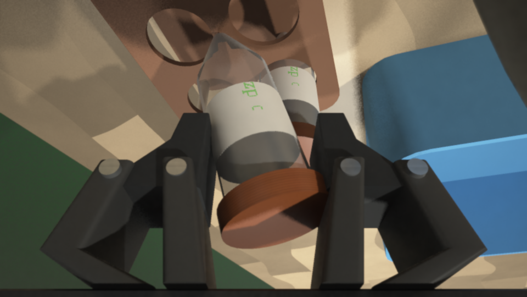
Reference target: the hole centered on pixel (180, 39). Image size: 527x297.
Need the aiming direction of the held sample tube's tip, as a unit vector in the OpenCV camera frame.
[-0.26, -0.78, 0.57]
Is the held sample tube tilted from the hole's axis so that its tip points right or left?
left
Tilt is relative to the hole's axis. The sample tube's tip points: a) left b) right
a
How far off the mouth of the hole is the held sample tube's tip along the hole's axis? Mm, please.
3.8 mm
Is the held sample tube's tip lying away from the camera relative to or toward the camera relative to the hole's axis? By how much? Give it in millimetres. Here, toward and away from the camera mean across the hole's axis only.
toward, 7.2 mm
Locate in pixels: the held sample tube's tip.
(220, 39)
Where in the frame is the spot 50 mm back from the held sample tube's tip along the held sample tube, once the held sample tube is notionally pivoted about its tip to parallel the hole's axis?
(207, 146)
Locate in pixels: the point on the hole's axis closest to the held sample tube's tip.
(178, 45)
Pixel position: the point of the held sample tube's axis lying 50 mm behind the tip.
(254, 144)
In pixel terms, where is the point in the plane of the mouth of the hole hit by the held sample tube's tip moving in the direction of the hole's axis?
(221, 33)
